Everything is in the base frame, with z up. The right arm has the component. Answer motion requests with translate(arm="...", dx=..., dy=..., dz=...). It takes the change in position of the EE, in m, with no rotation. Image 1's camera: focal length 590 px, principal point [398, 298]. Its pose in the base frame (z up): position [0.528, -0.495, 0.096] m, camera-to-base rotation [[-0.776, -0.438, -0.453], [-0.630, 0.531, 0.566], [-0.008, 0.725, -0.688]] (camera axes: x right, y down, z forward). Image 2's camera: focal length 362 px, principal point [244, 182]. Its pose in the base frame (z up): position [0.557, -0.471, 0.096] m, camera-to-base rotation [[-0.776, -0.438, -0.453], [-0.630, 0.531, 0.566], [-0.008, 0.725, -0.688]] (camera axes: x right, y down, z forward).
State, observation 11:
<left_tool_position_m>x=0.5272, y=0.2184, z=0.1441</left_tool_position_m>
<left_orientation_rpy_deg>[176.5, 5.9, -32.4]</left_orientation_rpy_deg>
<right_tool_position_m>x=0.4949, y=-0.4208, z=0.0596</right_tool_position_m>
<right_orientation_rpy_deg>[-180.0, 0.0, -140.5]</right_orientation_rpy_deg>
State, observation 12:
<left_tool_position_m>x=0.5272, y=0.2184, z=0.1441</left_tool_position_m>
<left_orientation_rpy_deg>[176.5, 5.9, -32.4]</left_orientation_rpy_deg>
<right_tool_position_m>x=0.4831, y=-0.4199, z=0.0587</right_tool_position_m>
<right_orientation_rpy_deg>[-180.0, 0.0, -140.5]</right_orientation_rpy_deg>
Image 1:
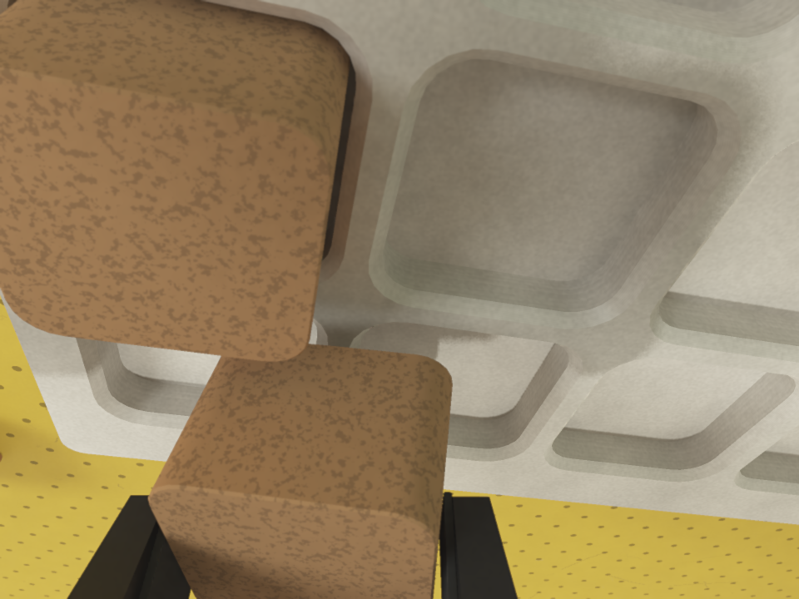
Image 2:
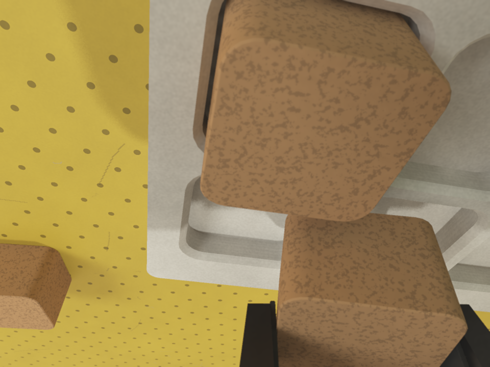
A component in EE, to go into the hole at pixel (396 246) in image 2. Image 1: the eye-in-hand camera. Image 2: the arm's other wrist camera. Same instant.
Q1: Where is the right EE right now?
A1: x=0.4831, y=-0.4199, z=0.0587

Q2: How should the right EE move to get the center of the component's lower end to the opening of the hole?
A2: translate(arm="right", dx=-0.0214, dy=-0.0042, dz=-0.0108)

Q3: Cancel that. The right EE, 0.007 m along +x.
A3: translate(arm="right", dx=0.0070, dy=0.0000, dz=0.0000)
